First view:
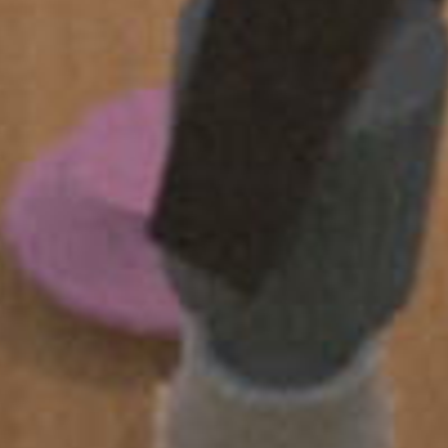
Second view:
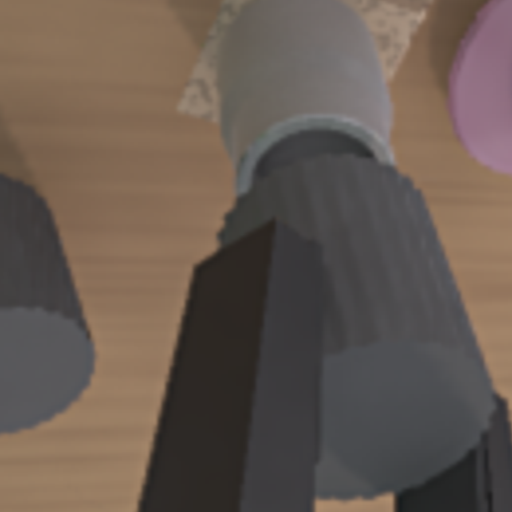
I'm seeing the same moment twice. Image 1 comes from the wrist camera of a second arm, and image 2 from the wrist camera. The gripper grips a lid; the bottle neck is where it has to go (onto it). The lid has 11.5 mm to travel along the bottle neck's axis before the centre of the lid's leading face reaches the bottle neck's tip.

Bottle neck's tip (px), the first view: (283,322)
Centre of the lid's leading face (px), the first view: (289,257)
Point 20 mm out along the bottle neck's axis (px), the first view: (290,205)
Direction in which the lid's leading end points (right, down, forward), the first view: [-0.06, 0.73, 0.68]
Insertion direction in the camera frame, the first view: [0.00, 0.65, 0.76]
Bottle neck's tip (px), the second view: (316,185)
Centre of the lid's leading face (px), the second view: (323,239)
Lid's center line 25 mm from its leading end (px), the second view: (365,392)
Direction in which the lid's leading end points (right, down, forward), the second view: [-0.13, -0.67, 0.73]
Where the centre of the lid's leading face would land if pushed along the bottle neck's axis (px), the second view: (315,186)
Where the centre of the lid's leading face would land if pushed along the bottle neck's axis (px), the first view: (285,322)

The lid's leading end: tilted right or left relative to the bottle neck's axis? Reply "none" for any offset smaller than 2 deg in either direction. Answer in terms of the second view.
Left

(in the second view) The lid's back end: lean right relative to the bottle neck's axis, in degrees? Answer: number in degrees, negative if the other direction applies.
5

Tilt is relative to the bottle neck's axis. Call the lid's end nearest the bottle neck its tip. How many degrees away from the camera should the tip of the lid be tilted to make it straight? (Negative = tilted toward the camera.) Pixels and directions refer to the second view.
6°

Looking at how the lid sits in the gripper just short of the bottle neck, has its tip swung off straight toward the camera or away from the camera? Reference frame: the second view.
Its tip has swung 6° toward the camera.
